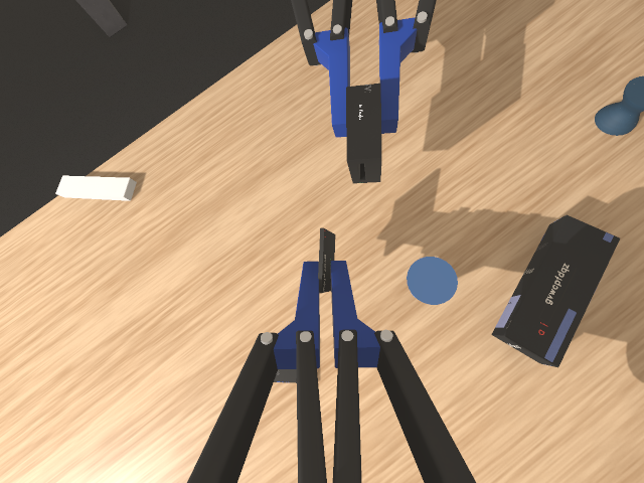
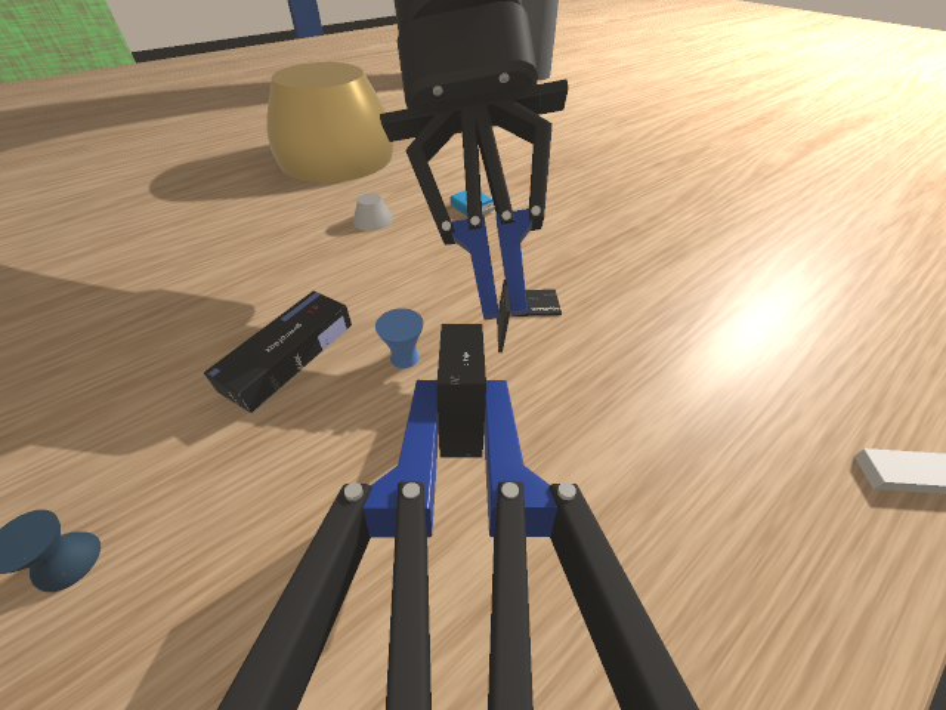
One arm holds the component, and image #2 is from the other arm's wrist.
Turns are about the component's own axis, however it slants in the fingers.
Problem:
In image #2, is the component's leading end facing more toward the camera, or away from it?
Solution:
toward
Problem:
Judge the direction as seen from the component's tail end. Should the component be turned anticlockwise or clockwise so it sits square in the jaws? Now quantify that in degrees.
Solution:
16 degrees clockwise
